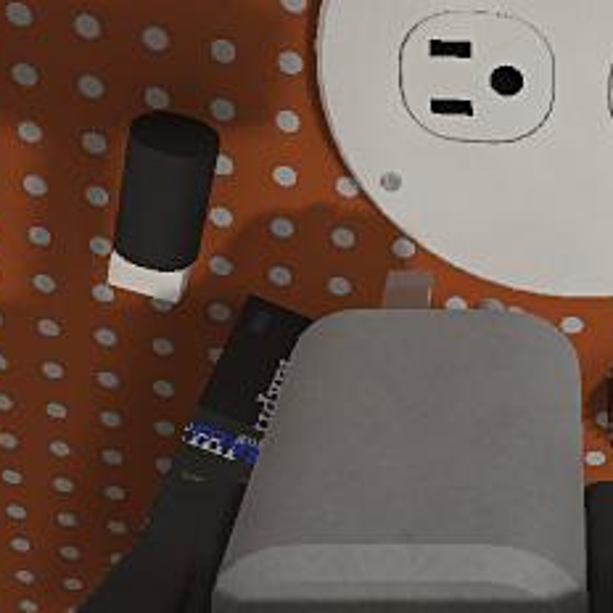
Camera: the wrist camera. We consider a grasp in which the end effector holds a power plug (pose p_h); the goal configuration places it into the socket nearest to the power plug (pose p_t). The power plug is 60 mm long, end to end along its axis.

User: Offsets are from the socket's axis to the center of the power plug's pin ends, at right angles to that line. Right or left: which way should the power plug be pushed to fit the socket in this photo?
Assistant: It should be pushed to the left.
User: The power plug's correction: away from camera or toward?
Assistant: Toward the camera.
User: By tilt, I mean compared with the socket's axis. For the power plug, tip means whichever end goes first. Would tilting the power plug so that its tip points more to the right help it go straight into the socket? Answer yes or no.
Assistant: yes
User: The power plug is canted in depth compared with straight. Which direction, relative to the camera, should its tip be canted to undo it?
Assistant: Toward the camera
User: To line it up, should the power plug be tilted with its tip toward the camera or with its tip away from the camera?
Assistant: Tilt it 3° with its tip toward the camera.
